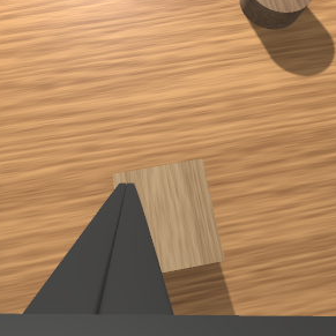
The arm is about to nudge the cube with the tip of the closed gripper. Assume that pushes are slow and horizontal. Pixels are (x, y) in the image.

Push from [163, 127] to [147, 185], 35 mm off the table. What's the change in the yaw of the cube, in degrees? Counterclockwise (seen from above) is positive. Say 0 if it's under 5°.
8
